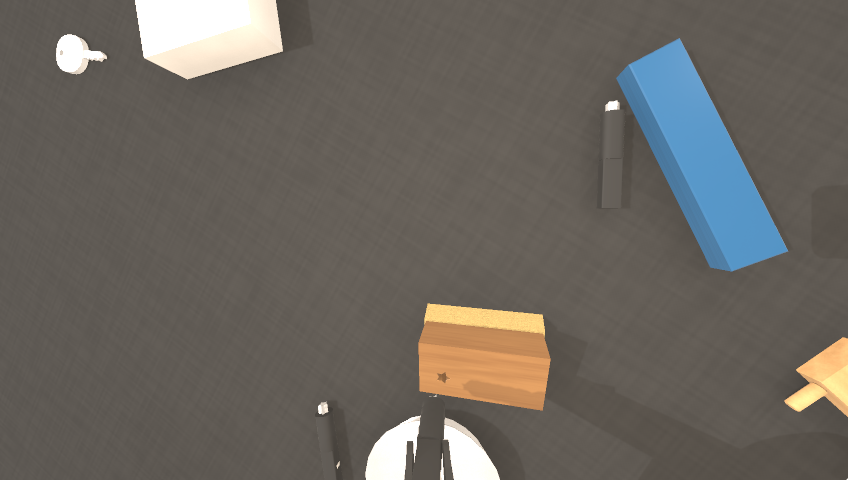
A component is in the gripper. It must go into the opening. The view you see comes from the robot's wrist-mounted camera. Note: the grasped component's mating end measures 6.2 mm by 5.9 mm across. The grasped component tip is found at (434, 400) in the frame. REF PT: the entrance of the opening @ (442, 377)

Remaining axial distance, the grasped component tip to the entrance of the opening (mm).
16.1 mm
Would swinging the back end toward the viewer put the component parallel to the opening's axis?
no
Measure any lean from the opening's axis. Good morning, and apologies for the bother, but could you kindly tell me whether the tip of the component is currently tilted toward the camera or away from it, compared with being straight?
Away
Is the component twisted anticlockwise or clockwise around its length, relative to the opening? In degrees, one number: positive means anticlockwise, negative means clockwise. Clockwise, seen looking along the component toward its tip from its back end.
3
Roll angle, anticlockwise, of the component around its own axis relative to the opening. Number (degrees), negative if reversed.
3
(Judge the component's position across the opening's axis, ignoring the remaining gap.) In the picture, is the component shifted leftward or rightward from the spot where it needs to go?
It's shifted leftward.
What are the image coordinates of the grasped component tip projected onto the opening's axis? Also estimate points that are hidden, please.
(438, 402)
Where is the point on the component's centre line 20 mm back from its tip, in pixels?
(431, 430)
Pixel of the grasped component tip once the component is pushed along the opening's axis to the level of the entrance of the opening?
(439, 375)
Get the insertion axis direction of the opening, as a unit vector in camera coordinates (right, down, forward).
[0.20, -0.31, 0.93]
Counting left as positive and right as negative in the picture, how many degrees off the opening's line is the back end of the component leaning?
-4°
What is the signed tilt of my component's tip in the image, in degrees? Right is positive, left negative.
-4°
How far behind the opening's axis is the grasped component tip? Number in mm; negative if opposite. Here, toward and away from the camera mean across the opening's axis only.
-0.7
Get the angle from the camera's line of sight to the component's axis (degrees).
34
